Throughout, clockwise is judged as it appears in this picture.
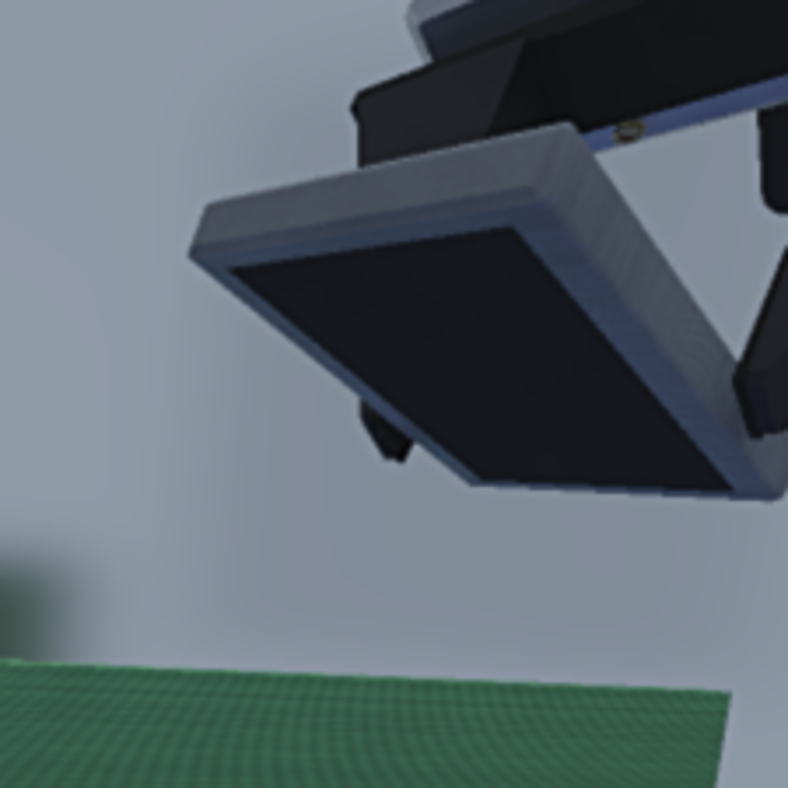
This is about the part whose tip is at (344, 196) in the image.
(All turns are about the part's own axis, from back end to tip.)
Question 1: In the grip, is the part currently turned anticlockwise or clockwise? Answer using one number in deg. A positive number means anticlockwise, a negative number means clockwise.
-7
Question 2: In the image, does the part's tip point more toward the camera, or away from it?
toward
